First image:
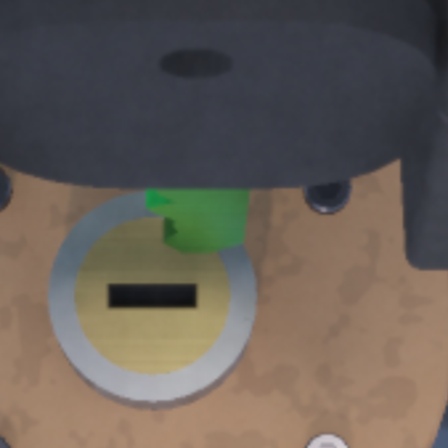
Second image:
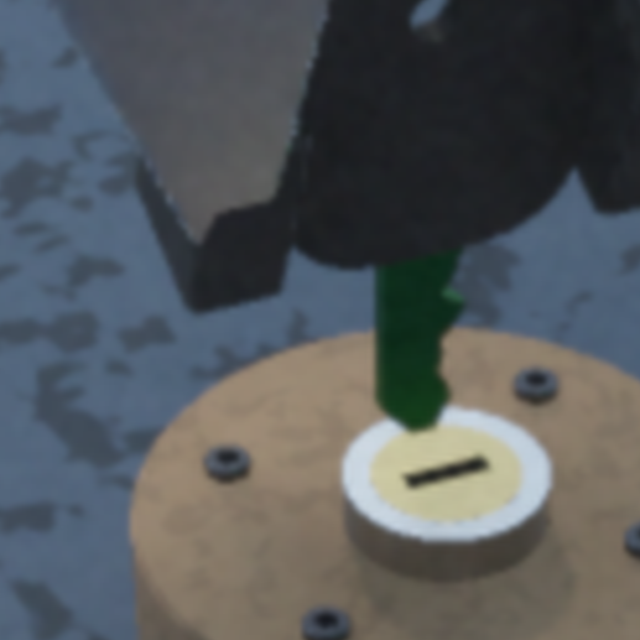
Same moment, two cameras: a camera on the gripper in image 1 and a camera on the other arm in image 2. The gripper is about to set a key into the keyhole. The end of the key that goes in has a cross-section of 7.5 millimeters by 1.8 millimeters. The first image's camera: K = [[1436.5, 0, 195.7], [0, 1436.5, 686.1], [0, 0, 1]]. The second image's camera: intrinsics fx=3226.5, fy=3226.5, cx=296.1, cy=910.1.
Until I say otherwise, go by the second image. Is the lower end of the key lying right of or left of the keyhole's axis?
Left
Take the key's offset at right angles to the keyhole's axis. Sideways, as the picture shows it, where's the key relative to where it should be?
Too far left
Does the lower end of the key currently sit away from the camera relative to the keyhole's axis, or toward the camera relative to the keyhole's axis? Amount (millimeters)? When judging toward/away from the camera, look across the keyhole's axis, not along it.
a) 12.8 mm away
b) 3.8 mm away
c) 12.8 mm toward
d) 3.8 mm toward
d
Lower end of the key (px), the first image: (196, 241)
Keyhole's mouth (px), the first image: (152, 296)
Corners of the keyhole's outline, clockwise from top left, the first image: (107, 283), (197, 283), (197, 308), (107, 308)
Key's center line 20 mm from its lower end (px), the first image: (196, 159)
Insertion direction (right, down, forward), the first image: [0.00, -0.03, 1.00]
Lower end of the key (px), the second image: (419, 425)
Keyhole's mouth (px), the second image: (446, 472)
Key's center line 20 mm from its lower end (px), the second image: (423, 226)
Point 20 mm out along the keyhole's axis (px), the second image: (452, 282)
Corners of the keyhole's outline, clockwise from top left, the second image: (400, 476), (482, 454), (492, 469), (409, 490)
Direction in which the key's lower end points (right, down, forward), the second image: [0.01, 0.69, 0.72]
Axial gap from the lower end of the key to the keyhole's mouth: 8.0 mm
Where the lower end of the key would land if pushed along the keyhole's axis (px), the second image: (417, 499)
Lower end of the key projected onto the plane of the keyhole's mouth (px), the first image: (196, 267)
